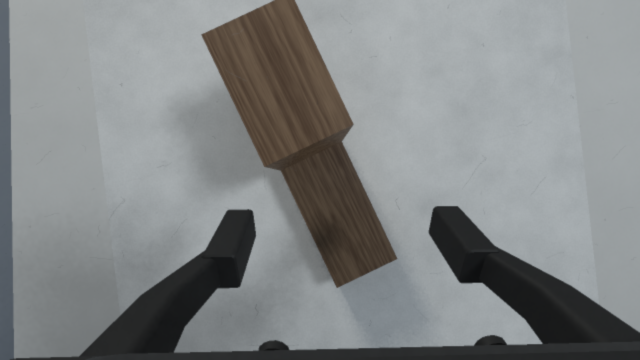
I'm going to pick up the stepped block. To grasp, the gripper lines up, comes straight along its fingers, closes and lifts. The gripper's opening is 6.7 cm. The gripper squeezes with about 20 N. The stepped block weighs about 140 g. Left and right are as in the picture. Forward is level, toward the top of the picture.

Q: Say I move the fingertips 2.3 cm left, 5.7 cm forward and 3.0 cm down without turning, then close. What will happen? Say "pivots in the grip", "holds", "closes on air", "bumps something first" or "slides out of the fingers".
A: holds

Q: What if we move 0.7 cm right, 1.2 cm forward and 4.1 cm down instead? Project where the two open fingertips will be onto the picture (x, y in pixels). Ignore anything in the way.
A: (285, 187) and (410, 185)

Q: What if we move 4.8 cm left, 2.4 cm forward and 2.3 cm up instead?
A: (71, 155) and (300, 152)

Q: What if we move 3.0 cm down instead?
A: (268, 213) and (405, 211)

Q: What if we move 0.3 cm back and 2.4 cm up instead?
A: (236, 248) and (464, 244)
